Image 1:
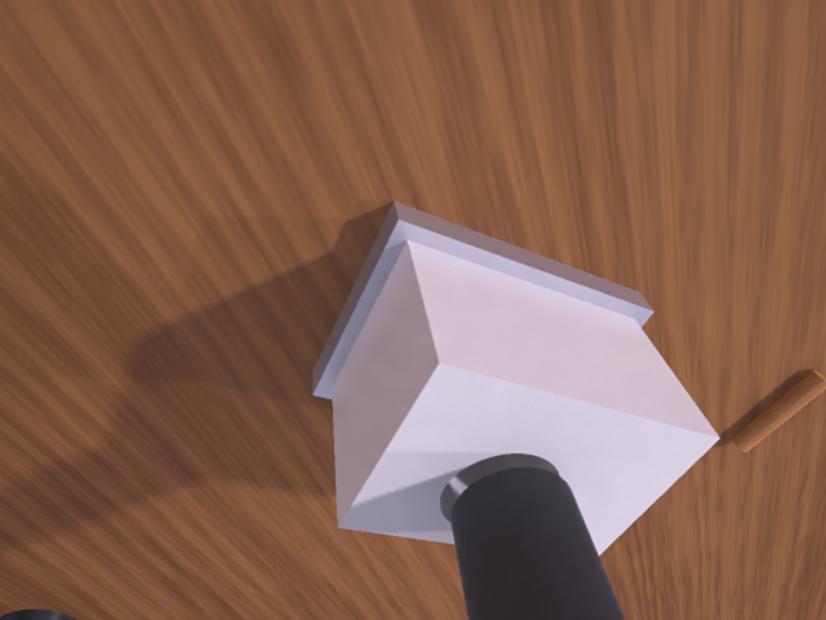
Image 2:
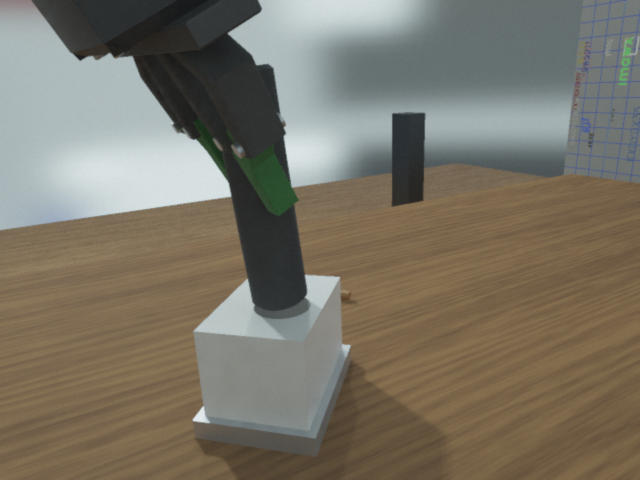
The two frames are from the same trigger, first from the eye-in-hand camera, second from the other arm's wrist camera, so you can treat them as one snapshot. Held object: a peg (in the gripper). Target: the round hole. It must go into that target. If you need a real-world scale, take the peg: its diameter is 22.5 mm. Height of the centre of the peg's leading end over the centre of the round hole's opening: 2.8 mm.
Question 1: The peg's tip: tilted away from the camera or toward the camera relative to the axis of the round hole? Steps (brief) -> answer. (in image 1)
If it were straight, the peg would be seen about 57° from end-on
It's seen about 51° from end-on
Its rear end leans 57 - 51 = 6° toward the camera, so its tip points away from the camera
=> away
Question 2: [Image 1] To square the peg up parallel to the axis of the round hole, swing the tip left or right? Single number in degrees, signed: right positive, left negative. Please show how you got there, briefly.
Tip at (510, 505)
10 mm back along its center line: (524, 552)
If it were straight, that would be at (526, 555)
The difference has a component of 0.9 px left
At about 5.98 px/mm, that's 0.9 / 5.98 = 0.2 mm
Its rear end leans asin(0.2 / 10) = 1° that way, so its tip points right
=> -1
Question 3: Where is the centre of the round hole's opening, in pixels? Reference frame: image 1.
(500, 494)
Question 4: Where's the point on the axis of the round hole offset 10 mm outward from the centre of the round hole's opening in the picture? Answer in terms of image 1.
(515, 543)
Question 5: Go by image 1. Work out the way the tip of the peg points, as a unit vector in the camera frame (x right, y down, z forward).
[-0.11, -0.52, 0.85]
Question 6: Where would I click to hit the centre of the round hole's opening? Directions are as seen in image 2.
(282, 305)
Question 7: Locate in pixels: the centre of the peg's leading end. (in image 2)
(280, 298)
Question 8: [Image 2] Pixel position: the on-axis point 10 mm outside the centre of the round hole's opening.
(280, 282)
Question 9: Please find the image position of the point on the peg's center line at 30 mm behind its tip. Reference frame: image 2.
(268, 228)
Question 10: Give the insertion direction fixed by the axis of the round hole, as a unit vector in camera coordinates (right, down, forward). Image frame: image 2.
[0.04, 0.95, 0.30]
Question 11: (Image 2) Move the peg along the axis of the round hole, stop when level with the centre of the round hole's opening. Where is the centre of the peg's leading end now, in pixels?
(280, 304)
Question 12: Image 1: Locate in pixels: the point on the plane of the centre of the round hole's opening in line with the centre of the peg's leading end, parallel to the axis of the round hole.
(506, 492)
